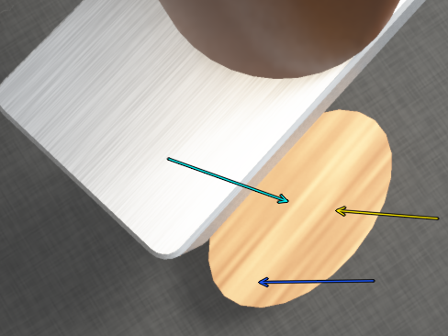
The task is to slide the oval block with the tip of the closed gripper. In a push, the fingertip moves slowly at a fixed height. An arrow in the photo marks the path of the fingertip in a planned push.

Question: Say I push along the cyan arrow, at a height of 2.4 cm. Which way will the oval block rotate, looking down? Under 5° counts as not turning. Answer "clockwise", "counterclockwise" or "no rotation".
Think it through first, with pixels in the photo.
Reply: The push goes from [168, 158] to [286, 201].
In the photo, it goes mostly right.
The center of mass is at [300, 206].
The push's line passes through the center of mass.
Pushing right, through the center of mass, slides it with almost no turn.
Answer: no rotation
